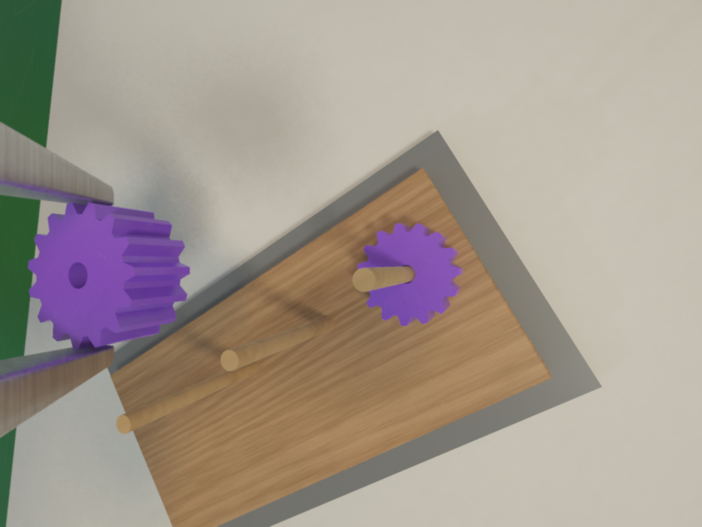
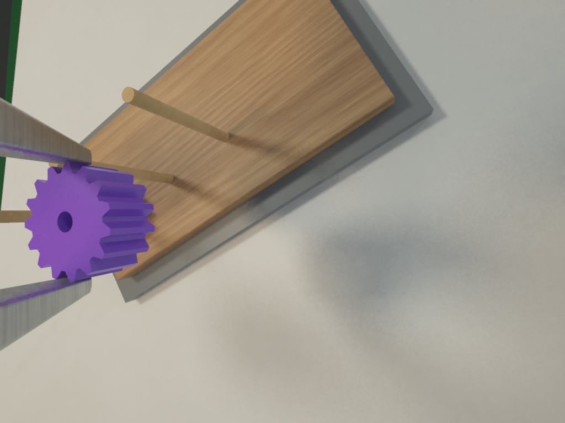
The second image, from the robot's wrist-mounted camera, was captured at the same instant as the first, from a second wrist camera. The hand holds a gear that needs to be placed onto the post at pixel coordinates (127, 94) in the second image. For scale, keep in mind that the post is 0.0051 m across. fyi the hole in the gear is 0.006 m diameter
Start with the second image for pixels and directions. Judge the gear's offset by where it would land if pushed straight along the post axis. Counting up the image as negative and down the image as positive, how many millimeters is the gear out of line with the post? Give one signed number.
+40.7 mm
